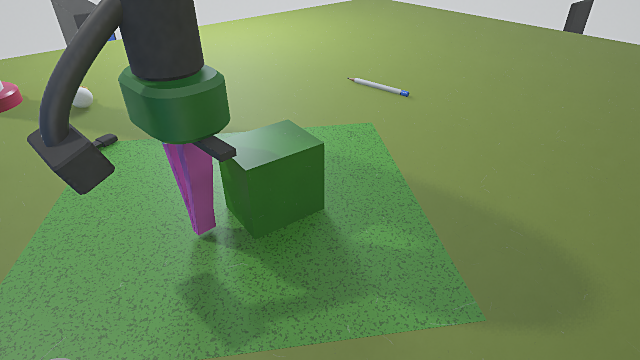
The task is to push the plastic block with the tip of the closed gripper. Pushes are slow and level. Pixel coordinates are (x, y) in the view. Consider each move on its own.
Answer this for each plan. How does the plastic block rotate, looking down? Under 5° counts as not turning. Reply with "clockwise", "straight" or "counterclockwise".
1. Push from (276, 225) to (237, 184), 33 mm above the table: clockwise
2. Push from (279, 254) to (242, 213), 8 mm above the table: clockwise
